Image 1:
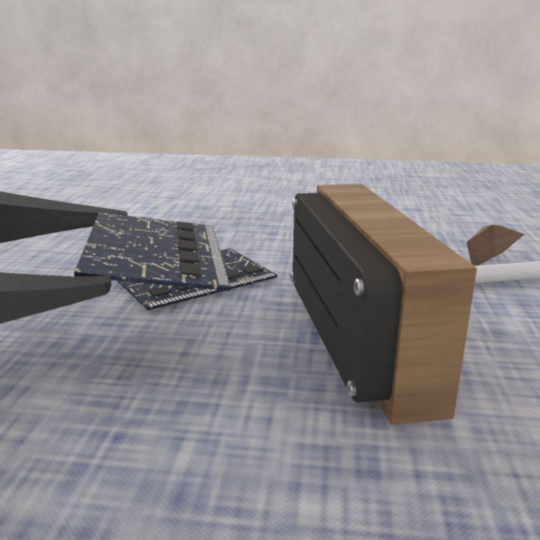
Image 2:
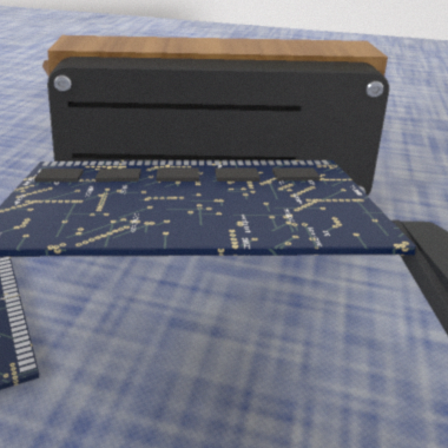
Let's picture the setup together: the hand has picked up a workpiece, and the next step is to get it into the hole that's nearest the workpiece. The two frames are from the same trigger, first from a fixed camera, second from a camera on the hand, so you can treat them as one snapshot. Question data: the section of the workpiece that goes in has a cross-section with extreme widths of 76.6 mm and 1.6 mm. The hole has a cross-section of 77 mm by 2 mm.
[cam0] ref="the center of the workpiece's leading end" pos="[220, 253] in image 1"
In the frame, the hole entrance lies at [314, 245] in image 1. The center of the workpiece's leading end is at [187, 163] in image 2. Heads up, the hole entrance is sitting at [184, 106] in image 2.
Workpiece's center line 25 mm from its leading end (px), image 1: [159, 246]
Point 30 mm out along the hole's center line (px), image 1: [244, 249]
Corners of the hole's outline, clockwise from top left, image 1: [296, 218], [339, 277], [338, 282], [296, 222]
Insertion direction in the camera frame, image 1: [0.99, -0.06, 0.15]
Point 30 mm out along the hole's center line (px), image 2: [184, 143]
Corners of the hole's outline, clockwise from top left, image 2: [71, 101], [297, 105], [297, 111], [71, 107]
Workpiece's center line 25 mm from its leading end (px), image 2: [187, 196]
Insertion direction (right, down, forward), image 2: [0.00, -0.41, 0.91]
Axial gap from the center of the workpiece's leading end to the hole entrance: 40 mm
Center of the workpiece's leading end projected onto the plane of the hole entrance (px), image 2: [187, 109]
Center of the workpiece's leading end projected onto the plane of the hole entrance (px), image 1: [315, 248]
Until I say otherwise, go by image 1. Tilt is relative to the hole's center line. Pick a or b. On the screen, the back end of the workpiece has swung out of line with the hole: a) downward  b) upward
b
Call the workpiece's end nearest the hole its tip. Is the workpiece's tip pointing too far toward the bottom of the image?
Yes
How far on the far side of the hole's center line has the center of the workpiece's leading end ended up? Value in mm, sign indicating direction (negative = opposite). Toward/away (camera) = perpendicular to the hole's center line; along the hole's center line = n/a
0
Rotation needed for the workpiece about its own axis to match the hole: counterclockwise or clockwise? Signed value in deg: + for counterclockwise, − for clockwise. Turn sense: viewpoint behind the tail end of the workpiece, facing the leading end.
-1
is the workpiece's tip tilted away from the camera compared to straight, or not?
yes
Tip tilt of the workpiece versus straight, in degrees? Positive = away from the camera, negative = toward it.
+4°
